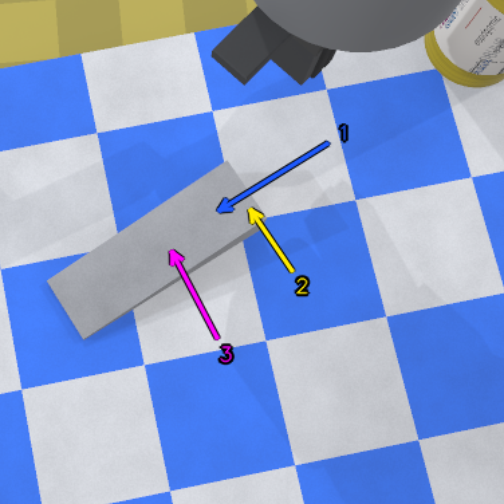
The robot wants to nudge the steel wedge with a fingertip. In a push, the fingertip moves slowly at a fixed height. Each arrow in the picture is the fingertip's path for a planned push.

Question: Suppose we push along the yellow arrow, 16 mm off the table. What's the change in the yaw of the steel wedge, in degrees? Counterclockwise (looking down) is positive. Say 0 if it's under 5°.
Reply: 16
